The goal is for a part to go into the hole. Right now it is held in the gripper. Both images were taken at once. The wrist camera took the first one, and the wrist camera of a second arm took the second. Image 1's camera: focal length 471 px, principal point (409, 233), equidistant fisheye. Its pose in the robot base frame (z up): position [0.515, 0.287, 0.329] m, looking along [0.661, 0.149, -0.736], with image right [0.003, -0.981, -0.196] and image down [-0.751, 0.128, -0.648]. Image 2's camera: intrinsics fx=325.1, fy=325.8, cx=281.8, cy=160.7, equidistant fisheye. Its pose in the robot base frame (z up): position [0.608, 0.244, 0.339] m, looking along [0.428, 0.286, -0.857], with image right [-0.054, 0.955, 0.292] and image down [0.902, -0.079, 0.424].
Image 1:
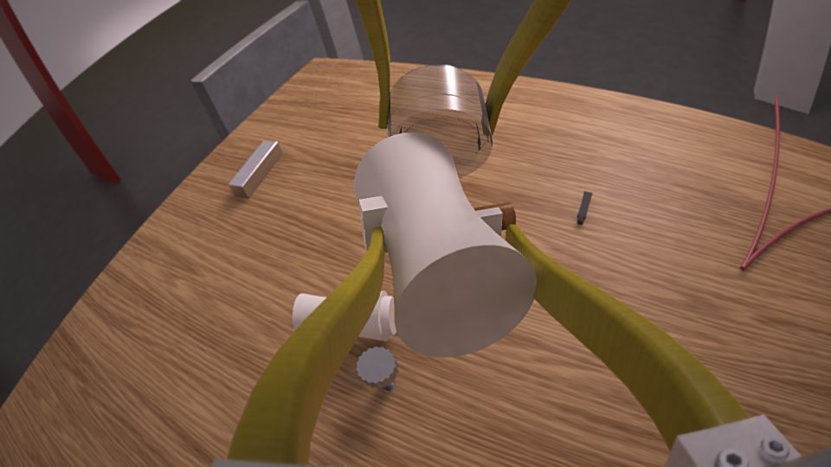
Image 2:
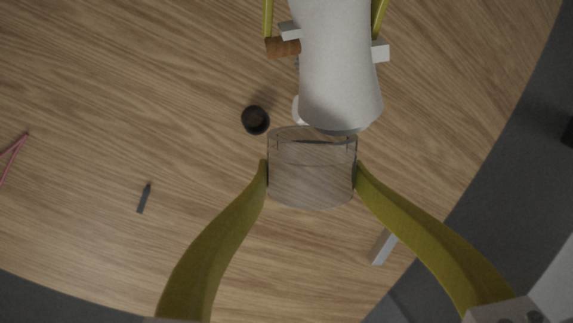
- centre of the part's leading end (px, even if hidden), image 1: (401, 173)
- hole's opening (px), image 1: (440, 148)
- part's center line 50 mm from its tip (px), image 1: (439, 248)
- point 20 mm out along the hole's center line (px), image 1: (443, 188)
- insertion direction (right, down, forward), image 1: [-0.02, -0.83, 0.55]
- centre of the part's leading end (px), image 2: (341, 117)
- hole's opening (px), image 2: (312, 134)
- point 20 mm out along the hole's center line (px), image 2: (314, 88)
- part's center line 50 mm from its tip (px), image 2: (331, 12)
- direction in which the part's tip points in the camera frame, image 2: [0.17, 0.75, 0.64]
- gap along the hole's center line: 6.2 mm
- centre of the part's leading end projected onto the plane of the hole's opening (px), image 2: (340, 130)
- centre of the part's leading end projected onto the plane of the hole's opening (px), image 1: (401, 161)

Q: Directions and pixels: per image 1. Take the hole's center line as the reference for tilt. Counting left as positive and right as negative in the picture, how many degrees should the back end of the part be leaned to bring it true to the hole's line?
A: 14°

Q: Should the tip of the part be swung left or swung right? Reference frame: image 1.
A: It should be swung right.

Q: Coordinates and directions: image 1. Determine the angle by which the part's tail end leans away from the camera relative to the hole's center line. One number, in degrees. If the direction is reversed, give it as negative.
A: -21

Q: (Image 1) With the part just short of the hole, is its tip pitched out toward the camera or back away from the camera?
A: Back away from the camera

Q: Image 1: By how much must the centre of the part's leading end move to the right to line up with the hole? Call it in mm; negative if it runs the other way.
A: 15.2

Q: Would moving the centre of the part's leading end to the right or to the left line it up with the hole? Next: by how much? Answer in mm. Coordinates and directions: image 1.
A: right, 15.2 mm

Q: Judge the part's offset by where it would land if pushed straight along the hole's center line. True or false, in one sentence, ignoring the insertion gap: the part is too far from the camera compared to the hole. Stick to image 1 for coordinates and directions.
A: True, it is too far from the camera.

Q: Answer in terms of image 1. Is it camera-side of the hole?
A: No.

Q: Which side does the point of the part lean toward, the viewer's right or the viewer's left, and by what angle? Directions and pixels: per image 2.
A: The viewer's right, 7°

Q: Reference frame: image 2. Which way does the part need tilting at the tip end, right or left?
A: Left
